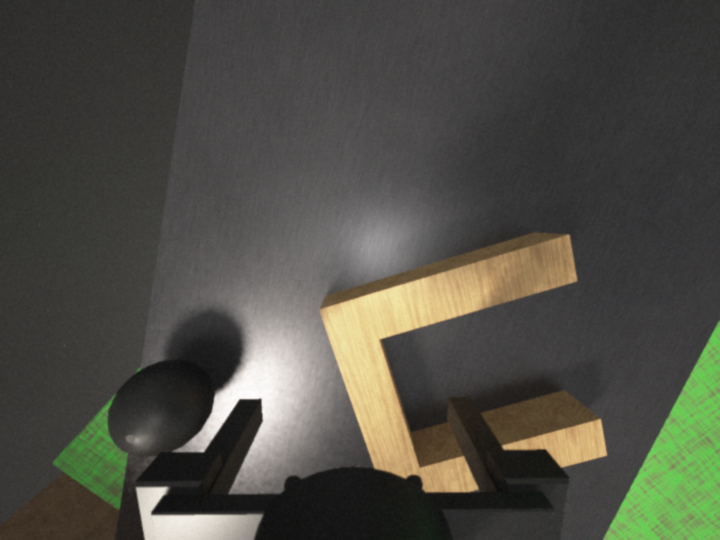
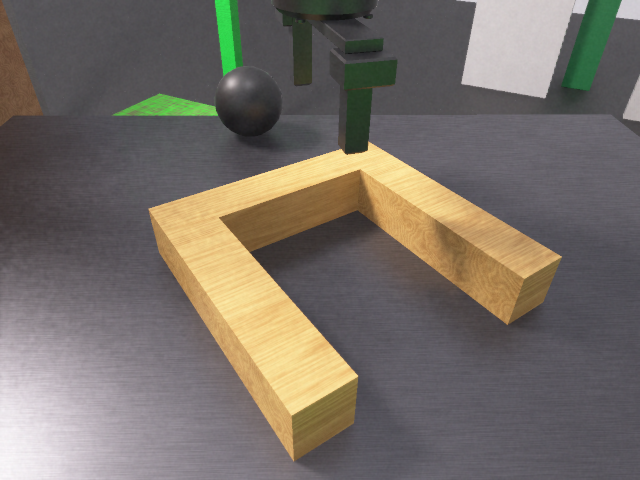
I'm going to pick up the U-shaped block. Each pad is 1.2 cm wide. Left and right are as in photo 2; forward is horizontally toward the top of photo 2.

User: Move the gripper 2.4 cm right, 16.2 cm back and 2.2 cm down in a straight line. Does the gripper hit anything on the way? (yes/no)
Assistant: no
